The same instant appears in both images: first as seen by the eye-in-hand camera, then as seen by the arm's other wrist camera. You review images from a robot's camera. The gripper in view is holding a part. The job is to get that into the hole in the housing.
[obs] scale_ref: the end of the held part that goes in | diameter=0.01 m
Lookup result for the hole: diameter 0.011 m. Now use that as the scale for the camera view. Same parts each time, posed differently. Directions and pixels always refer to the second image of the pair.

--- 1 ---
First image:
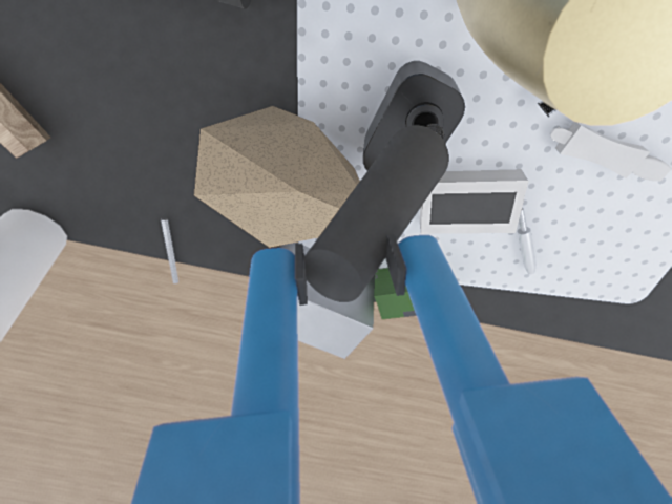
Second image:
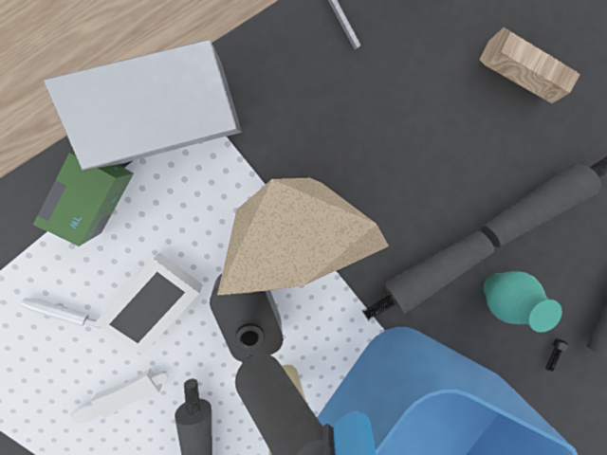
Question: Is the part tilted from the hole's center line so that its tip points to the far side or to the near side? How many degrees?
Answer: Far side, 16 deg
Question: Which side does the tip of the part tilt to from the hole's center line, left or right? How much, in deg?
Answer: Left, 13 deg

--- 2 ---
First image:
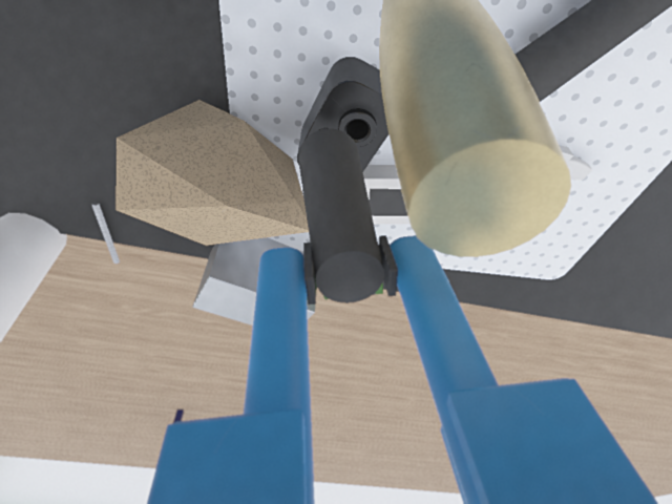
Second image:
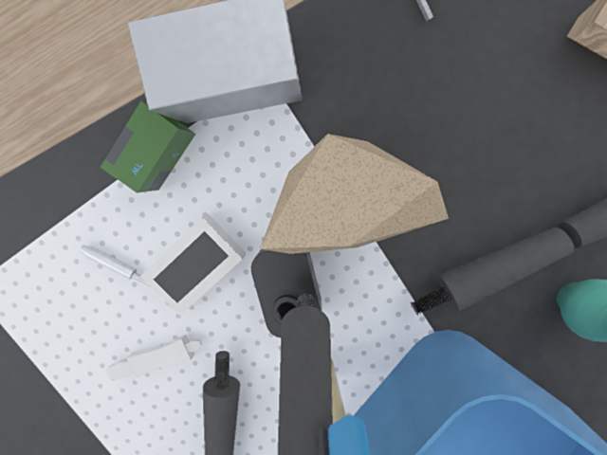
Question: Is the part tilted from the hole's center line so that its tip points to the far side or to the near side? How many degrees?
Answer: Near side, 12 deg
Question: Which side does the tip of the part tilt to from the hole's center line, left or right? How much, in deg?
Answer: Left, 4 deg
